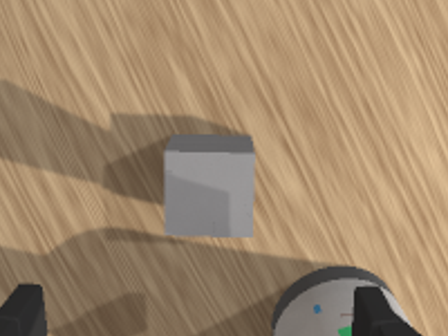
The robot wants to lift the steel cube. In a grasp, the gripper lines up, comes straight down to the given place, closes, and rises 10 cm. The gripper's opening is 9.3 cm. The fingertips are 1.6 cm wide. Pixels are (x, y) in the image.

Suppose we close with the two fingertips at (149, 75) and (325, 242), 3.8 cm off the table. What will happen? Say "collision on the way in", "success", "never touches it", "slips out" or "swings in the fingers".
never touches it
